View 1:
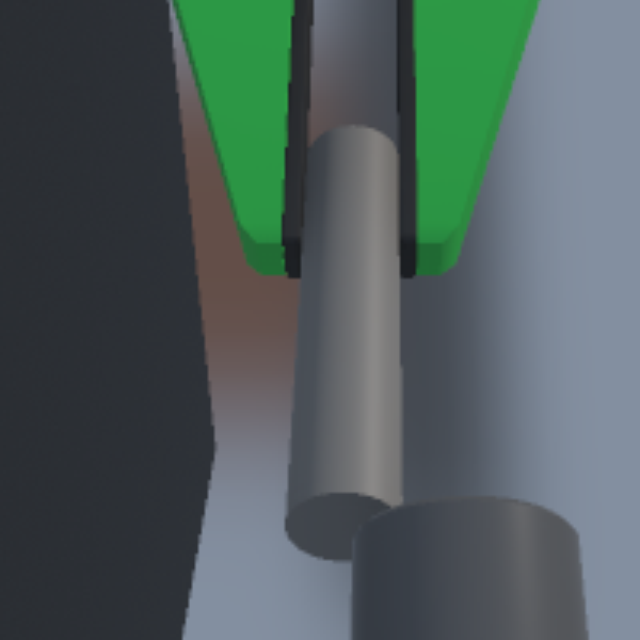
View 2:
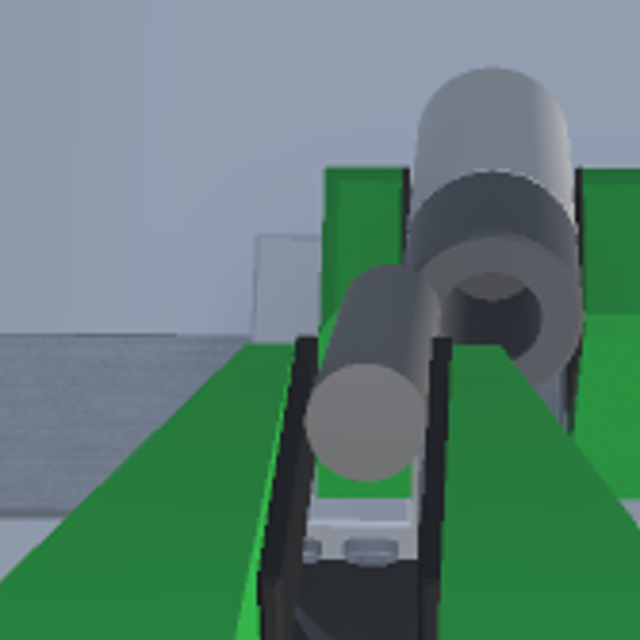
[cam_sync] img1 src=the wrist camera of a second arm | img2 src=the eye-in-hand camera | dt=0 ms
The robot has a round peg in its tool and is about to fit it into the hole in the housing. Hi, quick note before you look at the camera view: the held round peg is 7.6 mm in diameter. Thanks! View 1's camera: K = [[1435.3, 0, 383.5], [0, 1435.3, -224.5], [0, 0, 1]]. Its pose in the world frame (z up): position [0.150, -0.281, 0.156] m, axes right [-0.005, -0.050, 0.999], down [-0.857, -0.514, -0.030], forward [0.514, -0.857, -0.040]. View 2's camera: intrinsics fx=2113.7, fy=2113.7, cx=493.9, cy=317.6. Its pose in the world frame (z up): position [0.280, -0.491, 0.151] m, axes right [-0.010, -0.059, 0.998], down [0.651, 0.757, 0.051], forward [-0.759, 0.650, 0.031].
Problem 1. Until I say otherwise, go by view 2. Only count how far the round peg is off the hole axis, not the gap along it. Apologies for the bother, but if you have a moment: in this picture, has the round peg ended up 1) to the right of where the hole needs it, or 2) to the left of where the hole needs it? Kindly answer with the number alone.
2
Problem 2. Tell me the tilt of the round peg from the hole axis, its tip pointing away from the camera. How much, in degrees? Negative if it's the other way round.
11.7
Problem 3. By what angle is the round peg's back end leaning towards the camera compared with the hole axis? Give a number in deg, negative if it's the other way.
11.7
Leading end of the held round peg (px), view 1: [343, 527]
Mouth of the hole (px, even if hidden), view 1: [465, 537]
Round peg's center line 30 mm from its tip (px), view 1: [352, 176]
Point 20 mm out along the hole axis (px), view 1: [453, 247]
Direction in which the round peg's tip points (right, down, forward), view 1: [0.00, 0.51, -0.86]
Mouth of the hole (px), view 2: [491, 318]
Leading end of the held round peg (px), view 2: [390, 312]
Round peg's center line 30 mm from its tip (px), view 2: [367, 414]
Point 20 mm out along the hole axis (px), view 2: [490, 438]
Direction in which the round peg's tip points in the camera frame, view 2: [0.00, -0.22, 0.98]
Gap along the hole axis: 0.9 mm
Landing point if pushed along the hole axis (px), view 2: [391, 307]
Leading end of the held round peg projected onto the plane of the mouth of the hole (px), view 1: [343, 542]
